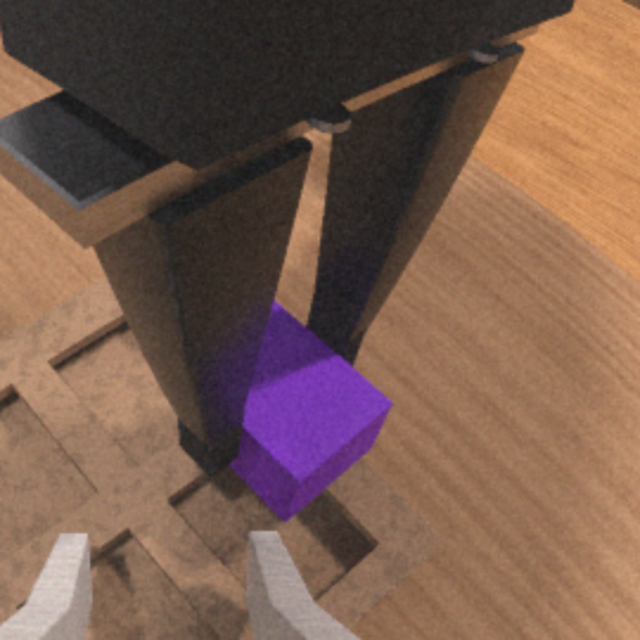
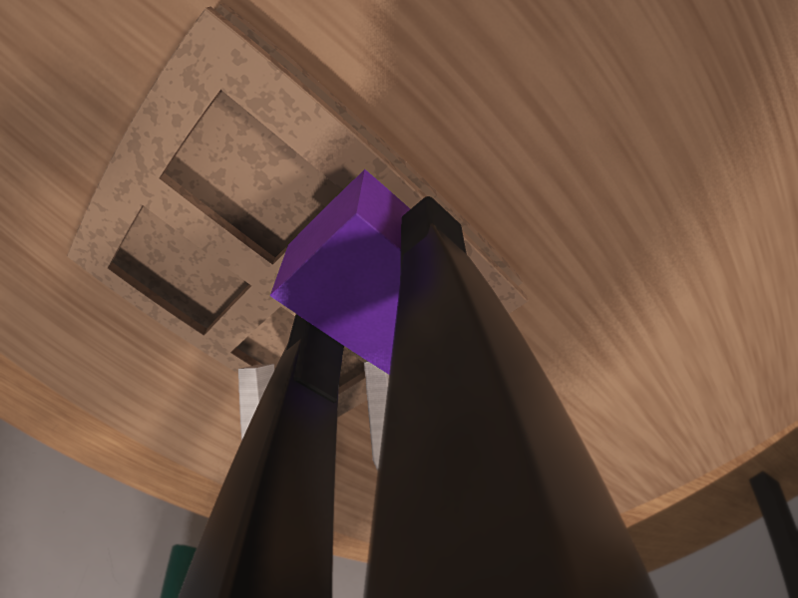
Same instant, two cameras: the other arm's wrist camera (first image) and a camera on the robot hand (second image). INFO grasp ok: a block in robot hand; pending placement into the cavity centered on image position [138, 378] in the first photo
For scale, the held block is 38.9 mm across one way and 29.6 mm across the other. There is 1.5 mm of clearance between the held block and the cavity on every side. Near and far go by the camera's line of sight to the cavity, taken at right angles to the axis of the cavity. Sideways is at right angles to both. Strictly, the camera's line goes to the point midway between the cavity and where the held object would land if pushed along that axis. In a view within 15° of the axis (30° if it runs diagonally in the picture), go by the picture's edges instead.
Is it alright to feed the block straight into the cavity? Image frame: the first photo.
Not yet. Move the block 35 mm to the left and 18 mm away from the viewer. Then slide it straight in.
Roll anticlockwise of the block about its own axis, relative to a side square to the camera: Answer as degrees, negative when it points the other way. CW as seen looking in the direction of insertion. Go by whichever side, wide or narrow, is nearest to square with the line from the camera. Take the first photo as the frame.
-34.9
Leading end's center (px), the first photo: [273, 429]
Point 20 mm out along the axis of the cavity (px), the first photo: [134, 332]
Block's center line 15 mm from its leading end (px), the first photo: [281, 396]
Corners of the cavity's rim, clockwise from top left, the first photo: [46, 361], [140, 303], [236, 397], [137, 467]
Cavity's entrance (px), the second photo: [247, 184]
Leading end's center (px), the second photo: [381, 254]
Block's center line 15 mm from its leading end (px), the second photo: [378, 291]
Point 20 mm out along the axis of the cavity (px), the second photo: [222, 223]
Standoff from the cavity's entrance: 8 mm
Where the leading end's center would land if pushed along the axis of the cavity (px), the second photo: [382, 238]
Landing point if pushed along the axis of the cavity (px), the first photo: [269, 445]
